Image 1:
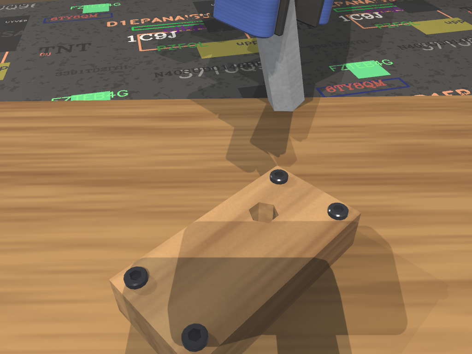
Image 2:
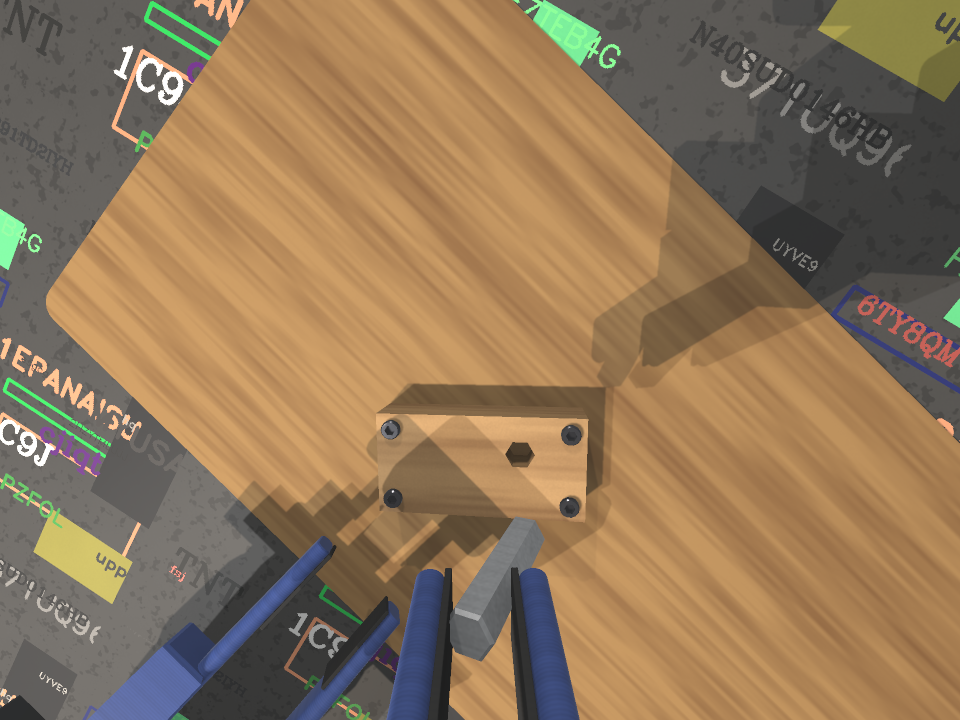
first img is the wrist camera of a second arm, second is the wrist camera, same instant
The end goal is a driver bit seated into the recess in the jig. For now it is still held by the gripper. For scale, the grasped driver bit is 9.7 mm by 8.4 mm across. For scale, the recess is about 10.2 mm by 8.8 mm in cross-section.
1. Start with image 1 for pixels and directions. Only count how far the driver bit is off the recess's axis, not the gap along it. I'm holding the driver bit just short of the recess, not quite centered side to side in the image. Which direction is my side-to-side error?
Rightward.
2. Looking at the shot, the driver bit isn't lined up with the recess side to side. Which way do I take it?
Left
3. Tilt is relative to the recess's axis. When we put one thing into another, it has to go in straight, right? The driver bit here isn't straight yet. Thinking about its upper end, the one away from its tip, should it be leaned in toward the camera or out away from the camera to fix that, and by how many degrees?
Out away from the camera, 13 degrees.
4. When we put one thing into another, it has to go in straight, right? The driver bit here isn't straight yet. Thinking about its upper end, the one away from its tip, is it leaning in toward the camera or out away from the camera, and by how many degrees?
In toward the camera, 13 degrees.
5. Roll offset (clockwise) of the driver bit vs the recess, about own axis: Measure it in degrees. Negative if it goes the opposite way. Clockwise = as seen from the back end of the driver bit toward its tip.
0
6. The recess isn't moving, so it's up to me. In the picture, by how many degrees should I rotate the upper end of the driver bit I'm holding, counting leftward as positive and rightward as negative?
-10°
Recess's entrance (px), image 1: (263, 212)
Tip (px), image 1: (286, 101)
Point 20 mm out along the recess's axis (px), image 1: (266, 164)
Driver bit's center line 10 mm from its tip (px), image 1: (281, 71)
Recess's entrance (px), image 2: (519, 454)
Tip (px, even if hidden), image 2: (525, 533)
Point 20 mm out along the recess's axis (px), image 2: (518, 479)
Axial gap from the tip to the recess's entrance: 42.1 mm
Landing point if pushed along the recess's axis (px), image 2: (526, 466)
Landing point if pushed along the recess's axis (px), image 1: (277, 214)
